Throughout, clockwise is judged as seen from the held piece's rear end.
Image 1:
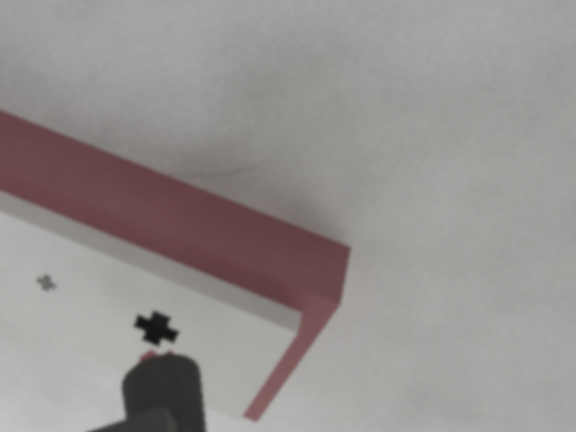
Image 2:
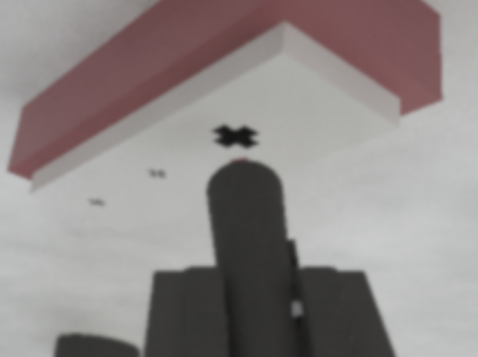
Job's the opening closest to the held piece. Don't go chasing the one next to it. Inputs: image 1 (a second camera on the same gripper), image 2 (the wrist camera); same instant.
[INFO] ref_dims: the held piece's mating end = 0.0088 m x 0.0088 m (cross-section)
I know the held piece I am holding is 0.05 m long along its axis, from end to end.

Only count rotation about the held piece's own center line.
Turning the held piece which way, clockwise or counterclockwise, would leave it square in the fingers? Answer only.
clockwise
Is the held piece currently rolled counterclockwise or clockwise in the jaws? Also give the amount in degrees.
14.4 deg counterclockwise
